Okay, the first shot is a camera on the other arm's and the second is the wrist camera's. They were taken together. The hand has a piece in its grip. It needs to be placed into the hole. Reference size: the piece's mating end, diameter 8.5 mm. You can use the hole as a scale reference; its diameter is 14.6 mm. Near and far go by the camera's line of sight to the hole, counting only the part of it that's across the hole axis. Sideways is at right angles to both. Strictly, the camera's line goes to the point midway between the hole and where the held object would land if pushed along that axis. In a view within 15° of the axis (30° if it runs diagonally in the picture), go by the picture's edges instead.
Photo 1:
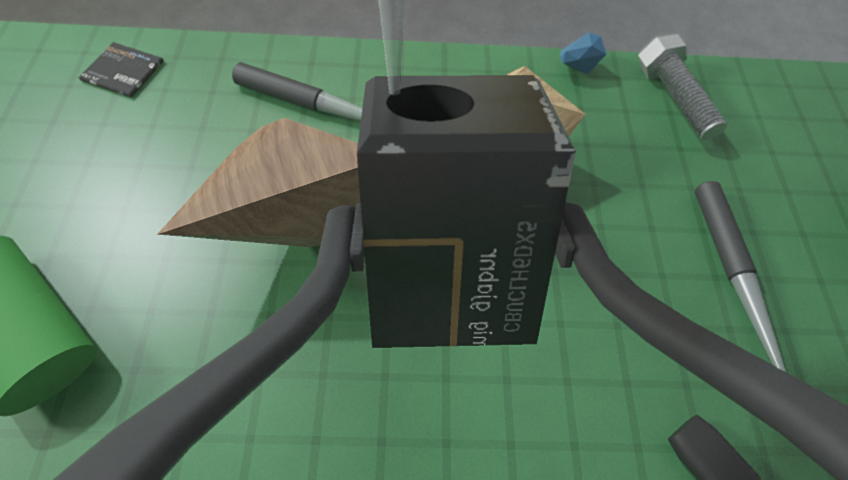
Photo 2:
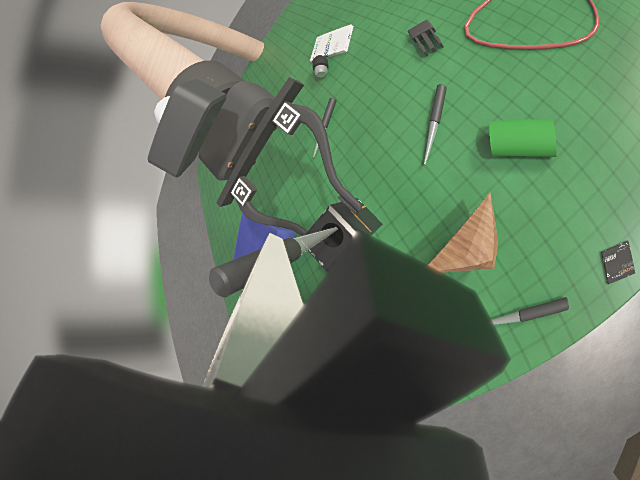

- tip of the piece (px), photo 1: [394, 92]
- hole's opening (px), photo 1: [430, 101]
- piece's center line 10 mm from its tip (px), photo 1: [393, 29]
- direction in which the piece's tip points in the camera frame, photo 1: [-0.01, 0.79, 0.61]
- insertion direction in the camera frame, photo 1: [-0.01, 0.79, 0.61]
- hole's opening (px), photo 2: [331, 235]
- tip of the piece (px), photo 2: [336, 228]
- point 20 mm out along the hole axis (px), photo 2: [314, 243]
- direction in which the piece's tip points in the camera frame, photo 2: [0.48, -0.23, 0.84]
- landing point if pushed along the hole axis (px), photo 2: [337, 228]
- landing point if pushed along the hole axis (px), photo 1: [395, 103]
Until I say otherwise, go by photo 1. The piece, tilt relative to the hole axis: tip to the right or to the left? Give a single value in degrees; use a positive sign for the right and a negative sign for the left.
0
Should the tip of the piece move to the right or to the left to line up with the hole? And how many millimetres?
right, 6 mm
